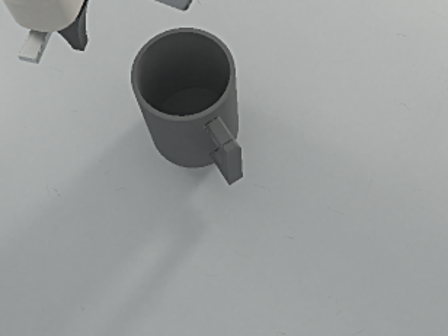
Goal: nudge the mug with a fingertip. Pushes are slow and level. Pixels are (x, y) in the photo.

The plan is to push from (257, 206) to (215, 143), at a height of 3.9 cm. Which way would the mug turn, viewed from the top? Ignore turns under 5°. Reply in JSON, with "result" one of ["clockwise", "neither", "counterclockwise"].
{"result": "neither"}

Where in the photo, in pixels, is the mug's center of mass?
(194, 111)

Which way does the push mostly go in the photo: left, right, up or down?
up
